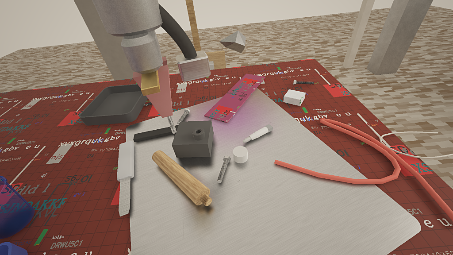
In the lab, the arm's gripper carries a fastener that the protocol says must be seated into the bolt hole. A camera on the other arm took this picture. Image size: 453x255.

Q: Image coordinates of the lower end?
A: (174, 132)
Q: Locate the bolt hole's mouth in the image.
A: (198, 131)
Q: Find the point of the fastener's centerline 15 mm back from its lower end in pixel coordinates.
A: (171, 123)
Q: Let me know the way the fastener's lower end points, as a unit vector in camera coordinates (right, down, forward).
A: [0.10, 0.78, 0.61]
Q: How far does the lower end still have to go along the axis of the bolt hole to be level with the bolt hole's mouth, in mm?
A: 2.0 mm
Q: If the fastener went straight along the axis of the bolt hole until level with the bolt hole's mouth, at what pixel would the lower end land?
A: (174, 133)
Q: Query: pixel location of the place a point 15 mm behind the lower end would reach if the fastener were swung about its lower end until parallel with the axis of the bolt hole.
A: (171, 123)
